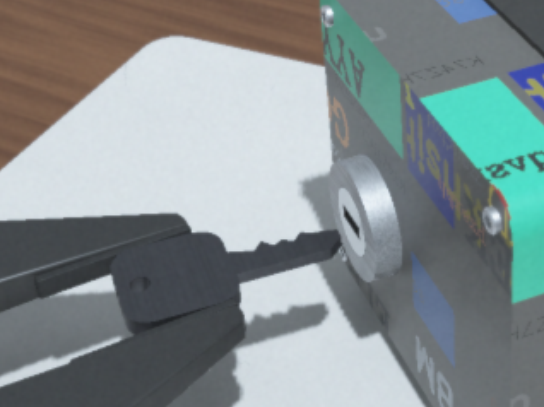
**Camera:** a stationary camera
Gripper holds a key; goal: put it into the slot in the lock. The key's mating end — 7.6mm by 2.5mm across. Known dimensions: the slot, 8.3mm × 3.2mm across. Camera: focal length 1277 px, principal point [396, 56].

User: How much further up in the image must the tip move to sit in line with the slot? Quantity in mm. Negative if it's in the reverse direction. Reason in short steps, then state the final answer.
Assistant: Tip at [339, 237], slot at [351, 221]
Gap along the axis ≈ 2.7 mm
Pushed straight in, it lands at [352, 233]
Its miss has a component of 11.8 px down in the image
Scale that way ≈ 5.25 px/mm
Offset = 11.8 / 5.25 = 2.2 mm
Answer: 2.2
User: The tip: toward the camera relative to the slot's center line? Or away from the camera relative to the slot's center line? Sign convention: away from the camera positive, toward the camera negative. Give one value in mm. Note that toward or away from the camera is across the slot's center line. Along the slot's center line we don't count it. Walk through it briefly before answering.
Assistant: Tip at [339, 237], slot at [351, 221]
Gap along the axis ≈ 2.7 mm
Pushed straight in, it lands at [352, 233]
Its miss has a component of 2.4 px away from the camera
Scale that way ≈ 1.34 px/mm
Offset = 2.4 / 1.34 = 1.8 mm
Answer: 1.8
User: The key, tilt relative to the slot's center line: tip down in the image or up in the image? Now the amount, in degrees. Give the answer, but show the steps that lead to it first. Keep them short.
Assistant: Tip at [339, 237]
30 mm back along its center line: [186, 279]
If it were straight, that would be at [188, 284]
The difference has a component of 5.3 px up in the image
At about 5.46 px/mm, that's 5.3 / 5.46 = 1.0 mm
Its tail end leans asin(1.0 / 30) = 2° that way, so its tip points down in the image
Answer: Down, 2°
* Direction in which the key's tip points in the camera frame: [0.93, -0.21, 0.29]
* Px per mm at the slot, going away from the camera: 1.3
